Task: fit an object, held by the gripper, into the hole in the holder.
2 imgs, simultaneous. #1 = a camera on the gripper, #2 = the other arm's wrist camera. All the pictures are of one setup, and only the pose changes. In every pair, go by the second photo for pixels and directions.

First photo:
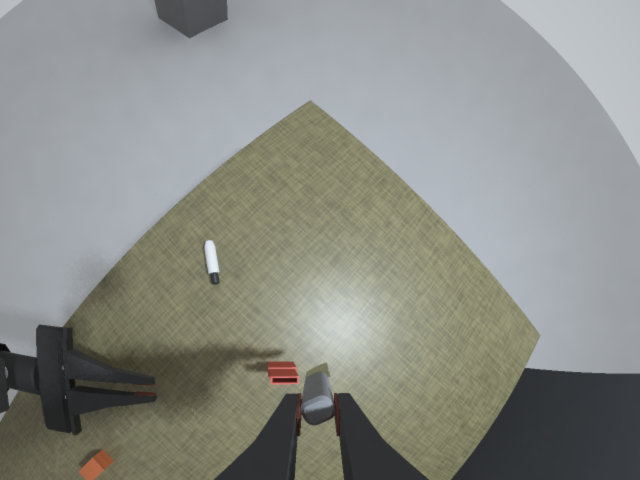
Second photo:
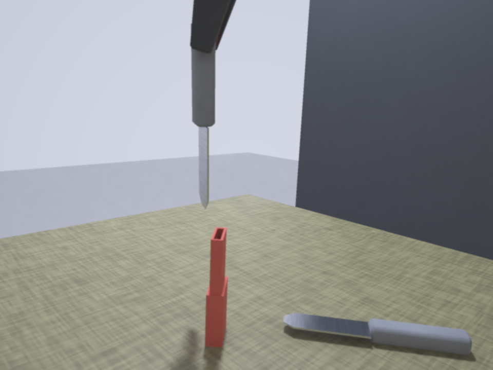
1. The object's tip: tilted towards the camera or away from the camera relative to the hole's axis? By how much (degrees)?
away, 9 degrees
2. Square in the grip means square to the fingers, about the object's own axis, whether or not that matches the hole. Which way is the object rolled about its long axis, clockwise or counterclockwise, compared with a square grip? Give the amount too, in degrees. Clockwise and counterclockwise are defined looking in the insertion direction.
counterclockwise, 26 degrees
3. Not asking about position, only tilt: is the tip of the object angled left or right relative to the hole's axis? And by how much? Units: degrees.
right, 1 degree
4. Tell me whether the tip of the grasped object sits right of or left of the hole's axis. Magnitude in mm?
left, 12 mm
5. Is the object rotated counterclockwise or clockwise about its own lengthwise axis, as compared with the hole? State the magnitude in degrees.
counterclockwise, 26 degrees
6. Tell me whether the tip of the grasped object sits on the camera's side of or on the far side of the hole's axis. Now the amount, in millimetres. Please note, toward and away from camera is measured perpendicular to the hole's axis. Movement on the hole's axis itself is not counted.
far side, 31 mm

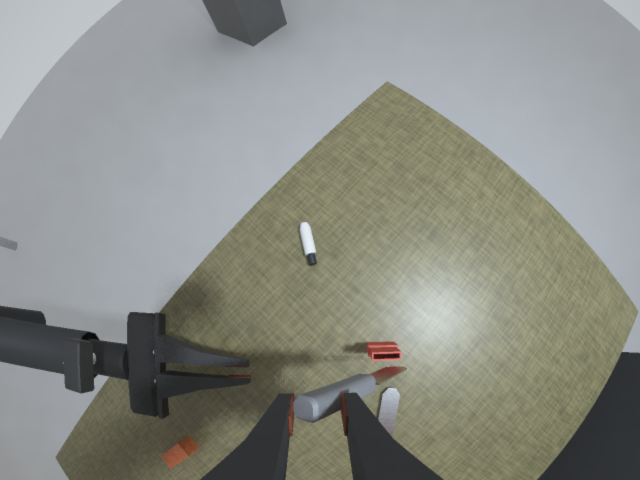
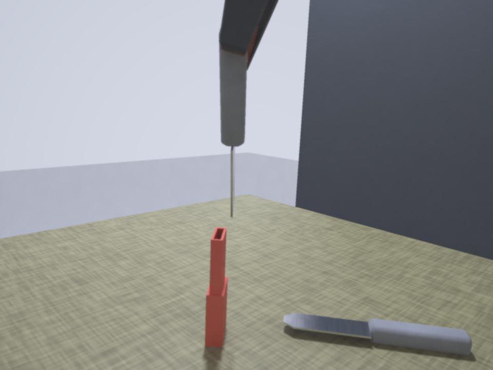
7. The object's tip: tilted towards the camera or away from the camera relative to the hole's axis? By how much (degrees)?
away, 29 degrees
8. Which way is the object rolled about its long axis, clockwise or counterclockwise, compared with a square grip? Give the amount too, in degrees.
0 degrees
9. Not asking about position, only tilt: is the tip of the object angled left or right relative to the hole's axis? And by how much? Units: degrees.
right, 2 degrees
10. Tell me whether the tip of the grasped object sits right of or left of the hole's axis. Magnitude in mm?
right, 9 mm
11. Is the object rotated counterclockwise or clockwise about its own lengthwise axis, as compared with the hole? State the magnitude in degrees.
counterclockwise, 1 degree
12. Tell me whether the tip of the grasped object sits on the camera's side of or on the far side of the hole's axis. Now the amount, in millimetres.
far side, 10 mm

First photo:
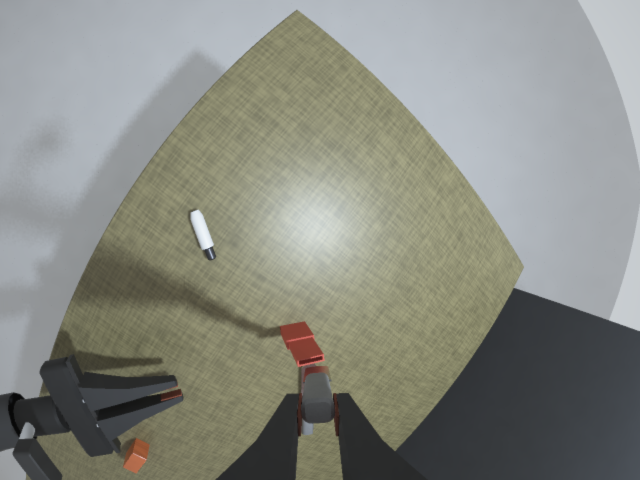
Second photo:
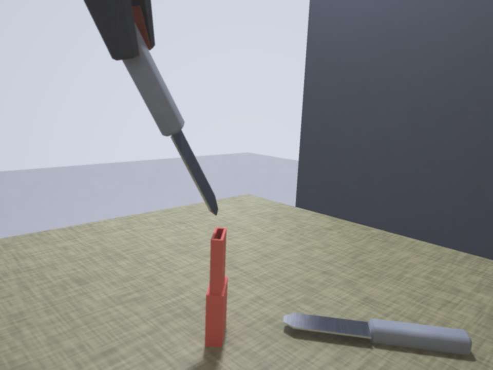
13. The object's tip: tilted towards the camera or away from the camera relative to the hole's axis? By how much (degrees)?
away, 12 degrees
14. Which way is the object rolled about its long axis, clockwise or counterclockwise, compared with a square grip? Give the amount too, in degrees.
counterclockwise, 5 degrees
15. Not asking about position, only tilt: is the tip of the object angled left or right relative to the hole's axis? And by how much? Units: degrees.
right, 26 degrees
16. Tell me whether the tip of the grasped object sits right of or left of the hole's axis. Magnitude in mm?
left, 2 mm
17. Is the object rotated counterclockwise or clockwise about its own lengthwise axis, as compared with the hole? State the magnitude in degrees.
clockwise, 3 degrees
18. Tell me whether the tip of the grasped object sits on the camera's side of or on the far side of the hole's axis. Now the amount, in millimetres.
far side, 2 mm

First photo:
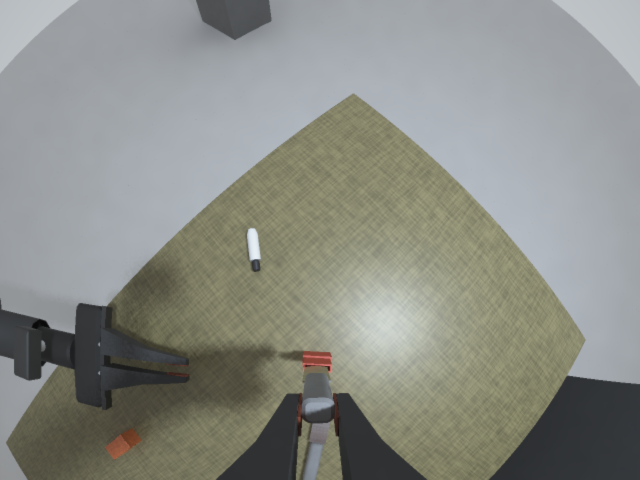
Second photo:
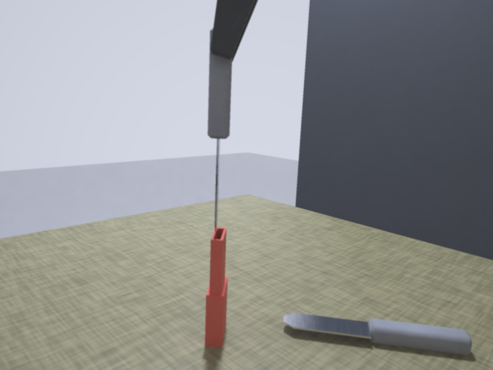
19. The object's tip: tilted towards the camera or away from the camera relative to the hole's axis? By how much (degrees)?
0 degrees
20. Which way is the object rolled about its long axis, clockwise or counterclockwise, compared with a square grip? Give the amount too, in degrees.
0 degrees
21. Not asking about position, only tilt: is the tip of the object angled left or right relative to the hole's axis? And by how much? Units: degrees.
0 degrees
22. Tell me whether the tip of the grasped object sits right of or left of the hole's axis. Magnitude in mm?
left, 2 mm
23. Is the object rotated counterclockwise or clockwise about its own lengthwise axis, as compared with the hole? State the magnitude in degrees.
counterclockwise, 4 degrees
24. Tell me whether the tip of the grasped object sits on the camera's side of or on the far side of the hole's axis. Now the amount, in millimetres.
camera's side, 1 mm

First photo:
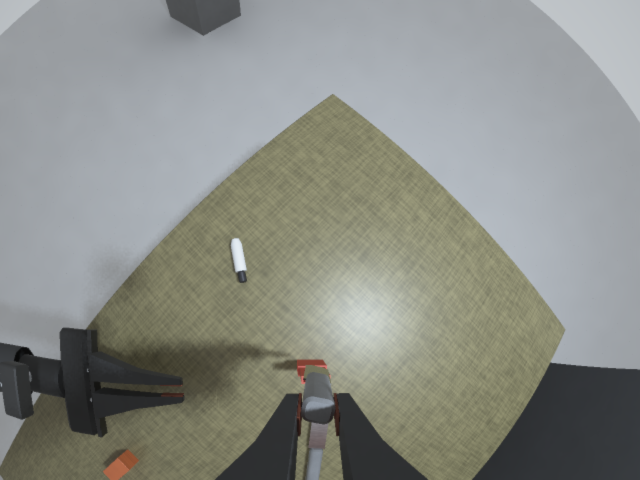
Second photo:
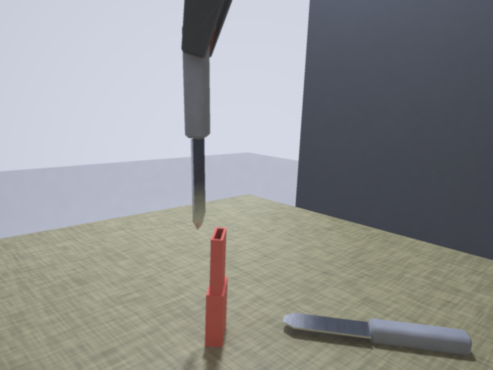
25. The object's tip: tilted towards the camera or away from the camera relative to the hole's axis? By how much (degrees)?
away, 5 degrees
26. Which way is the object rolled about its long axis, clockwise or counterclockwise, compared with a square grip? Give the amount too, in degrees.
clockwise, 12 degrees
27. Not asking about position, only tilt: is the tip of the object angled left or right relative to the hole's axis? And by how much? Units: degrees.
right, 2 degrees
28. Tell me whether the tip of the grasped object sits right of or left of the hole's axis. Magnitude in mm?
left, 14 mm
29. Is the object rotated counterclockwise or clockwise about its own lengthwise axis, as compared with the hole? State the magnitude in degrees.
clockwise, 12 degrees
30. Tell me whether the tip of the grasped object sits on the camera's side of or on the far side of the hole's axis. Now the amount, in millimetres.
far side, 2 mm
